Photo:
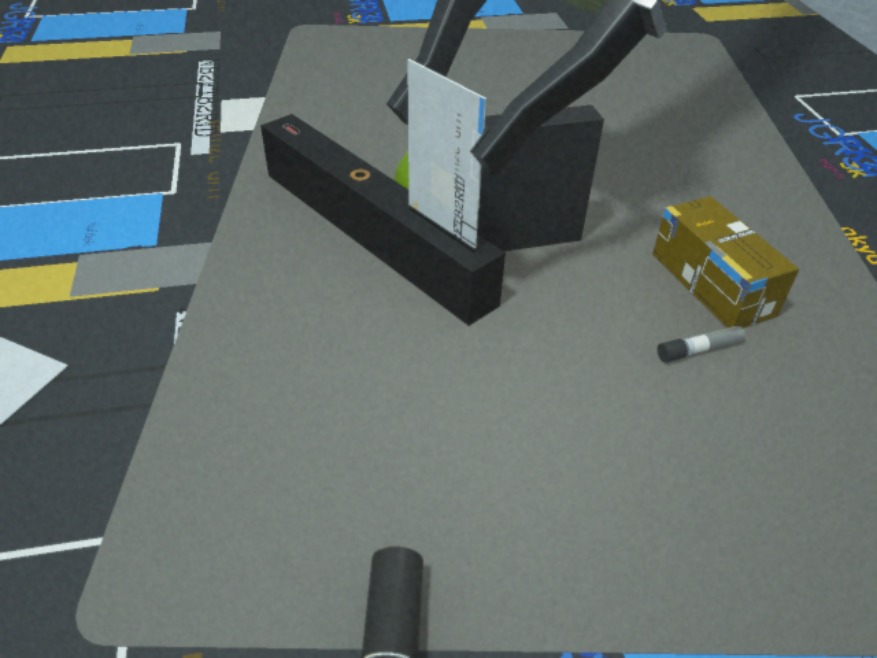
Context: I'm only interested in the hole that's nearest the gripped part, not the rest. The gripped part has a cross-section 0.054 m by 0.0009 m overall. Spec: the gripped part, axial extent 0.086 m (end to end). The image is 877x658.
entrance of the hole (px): [441, 229]
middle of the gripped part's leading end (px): [441, 225]
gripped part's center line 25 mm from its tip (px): [442, 187]
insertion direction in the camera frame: [-0.02, 0.72, 0.69]
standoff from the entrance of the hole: 2.5 mm
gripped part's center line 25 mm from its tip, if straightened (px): [442, 187]
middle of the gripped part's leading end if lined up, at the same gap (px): [441, 225]
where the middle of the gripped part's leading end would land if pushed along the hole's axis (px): [441, 229]
